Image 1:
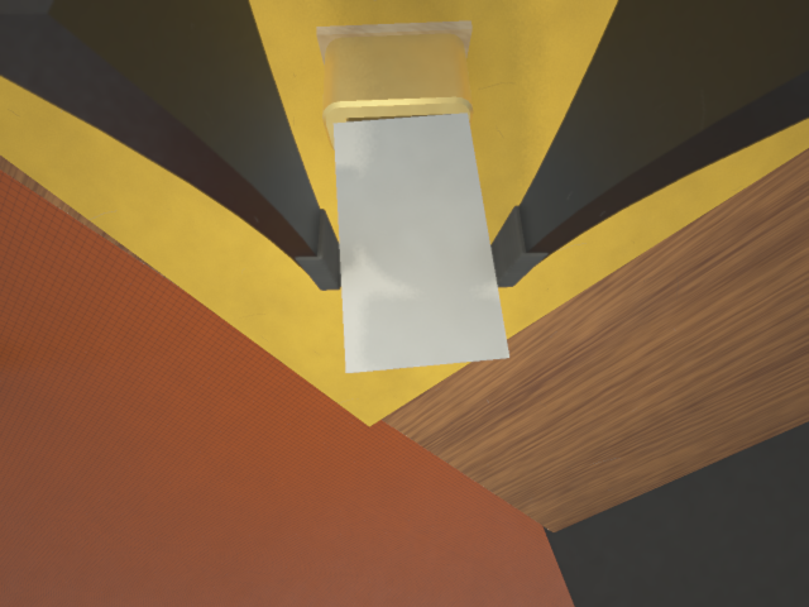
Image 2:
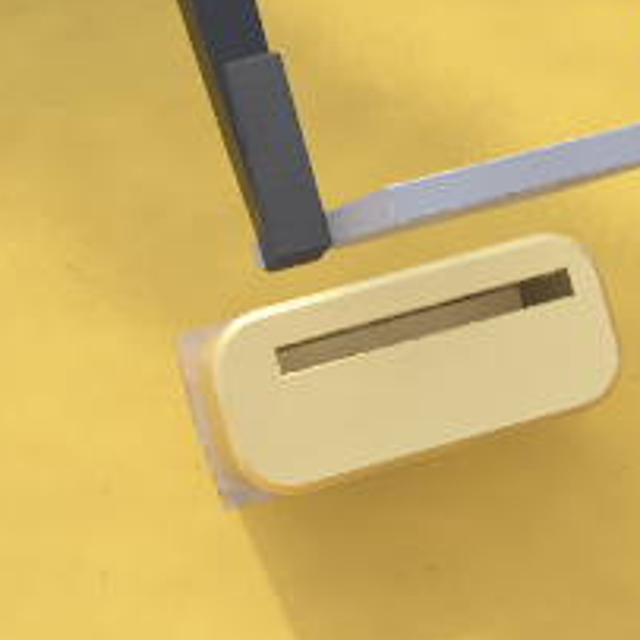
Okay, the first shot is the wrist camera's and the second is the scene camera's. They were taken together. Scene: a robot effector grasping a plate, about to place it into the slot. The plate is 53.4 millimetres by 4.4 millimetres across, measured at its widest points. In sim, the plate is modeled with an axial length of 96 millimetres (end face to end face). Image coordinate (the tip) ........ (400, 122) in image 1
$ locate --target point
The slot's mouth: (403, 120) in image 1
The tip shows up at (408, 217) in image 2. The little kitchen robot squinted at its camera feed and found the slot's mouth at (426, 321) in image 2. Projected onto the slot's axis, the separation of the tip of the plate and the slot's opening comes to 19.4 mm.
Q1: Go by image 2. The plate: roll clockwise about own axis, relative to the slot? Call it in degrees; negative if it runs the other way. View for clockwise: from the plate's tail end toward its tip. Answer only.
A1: +0.3
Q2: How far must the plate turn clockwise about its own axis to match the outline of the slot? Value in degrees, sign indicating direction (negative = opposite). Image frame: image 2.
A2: -0.3
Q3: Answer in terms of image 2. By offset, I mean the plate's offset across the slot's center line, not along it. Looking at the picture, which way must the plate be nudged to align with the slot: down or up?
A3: Down
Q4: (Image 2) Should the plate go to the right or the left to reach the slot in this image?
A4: The right
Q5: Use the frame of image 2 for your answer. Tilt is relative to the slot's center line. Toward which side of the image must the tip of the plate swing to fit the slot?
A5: Right
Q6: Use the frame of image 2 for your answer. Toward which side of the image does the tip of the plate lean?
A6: Left
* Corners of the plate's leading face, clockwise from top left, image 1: (333, 122), (467, 112), (465, 121), (335, 131)
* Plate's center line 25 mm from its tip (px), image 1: (406, 176)
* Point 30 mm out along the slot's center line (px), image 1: (406, 173)
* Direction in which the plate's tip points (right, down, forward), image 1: [-0.09, -0.97, 0.22]
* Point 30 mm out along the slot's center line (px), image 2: (461, 308)
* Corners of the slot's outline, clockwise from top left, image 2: (275, 348), (567, 268), (574, 294), (282, 375)
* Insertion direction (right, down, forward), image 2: [-0.14, 0.04, 0.99]
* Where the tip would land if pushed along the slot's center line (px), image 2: (389, 230)
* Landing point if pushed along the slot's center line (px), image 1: (398, 85)
